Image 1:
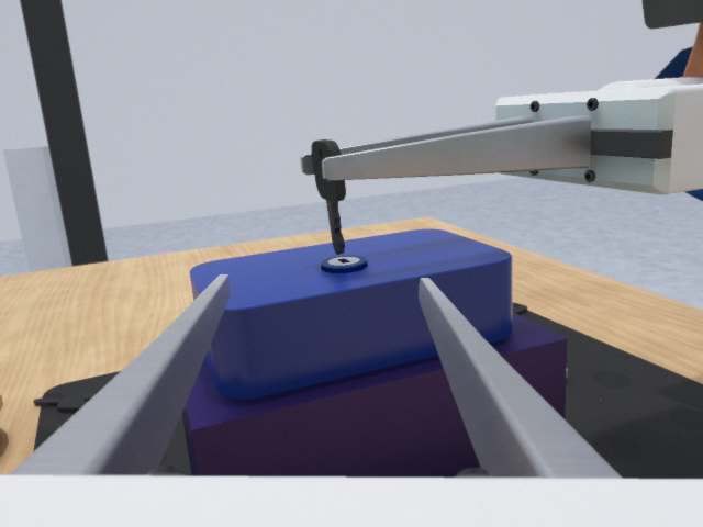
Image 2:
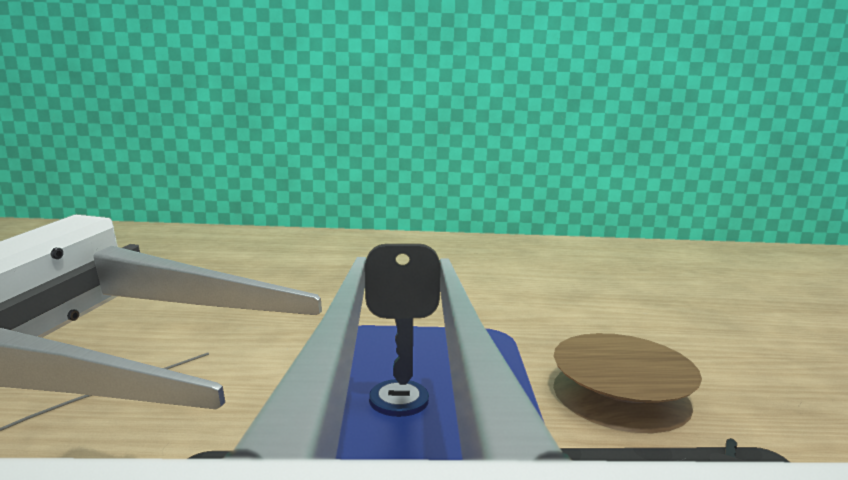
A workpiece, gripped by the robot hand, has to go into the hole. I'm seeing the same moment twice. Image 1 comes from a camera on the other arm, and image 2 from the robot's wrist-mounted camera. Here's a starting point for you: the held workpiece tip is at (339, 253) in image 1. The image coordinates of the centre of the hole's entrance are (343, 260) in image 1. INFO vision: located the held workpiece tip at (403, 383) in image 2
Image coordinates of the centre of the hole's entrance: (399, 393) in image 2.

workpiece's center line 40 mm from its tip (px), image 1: (324, 147)
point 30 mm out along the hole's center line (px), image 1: (338, 182)
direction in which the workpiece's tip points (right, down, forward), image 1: [0.13, 0.95, 0.30]
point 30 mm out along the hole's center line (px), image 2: (400, 299)
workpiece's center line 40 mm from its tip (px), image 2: (402, 253)
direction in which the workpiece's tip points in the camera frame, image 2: [0.00, 0.98, 0.20]
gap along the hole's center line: 2.8 mm
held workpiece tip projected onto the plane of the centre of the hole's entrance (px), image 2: (402, 391)
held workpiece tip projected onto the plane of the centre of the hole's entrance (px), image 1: (340, 260)
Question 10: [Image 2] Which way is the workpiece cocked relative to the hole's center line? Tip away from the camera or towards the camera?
towards
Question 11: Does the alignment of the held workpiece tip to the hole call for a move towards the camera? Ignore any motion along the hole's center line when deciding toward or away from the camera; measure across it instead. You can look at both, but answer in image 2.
yes
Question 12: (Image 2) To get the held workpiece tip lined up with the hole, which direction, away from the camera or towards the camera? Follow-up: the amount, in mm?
towards, 1.0 mm
